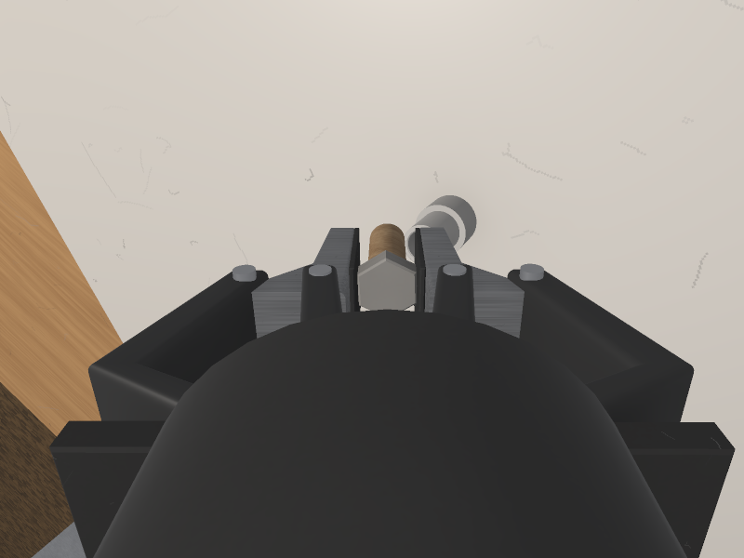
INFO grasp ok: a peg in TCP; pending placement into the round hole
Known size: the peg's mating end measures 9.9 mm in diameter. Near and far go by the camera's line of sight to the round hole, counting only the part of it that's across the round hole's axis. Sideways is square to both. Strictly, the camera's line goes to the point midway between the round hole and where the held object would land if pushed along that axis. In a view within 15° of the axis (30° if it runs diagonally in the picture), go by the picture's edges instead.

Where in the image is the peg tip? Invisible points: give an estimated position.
x=387, y=238

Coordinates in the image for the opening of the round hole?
x=422, y=246

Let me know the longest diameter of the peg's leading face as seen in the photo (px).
24 px

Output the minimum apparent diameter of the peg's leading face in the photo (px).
23 px

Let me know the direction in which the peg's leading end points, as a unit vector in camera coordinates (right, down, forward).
[0.02, -0.44, 0.90]

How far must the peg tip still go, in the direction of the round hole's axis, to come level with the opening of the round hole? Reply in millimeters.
14 mm

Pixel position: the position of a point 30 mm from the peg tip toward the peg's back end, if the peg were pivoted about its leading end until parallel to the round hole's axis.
x=333, y=279

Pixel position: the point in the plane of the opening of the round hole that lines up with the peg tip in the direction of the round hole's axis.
x=407, y=222

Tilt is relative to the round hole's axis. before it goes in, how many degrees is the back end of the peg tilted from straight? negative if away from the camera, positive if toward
+19°

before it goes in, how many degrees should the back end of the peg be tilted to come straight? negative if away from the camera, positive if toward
-19°

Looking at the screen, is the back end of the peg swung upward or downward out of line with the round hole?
downward

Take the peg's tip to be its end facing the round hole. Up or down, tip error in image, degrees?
Up 18°
